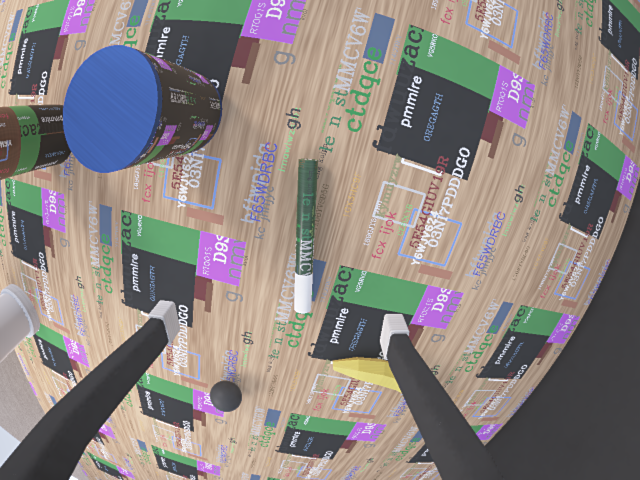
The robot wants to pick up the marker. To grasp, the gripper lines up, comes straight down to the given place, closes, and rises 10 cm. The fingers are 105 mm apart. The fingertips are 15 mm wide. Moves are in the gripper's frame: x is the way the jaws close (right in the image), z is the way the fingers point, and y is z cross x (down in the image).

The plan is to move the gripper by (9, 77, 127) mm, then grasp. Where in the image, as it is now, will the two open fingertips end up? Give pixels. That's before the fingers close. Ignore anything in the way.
(251, 308) and (357, 313)

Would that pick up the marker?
Yes.

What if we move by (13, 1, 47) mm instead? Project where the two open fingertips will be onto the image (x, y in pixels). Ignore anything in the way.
(225, 278) and (388, 285)

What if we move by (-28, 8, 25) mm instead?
(157, 299) and (325, 312)
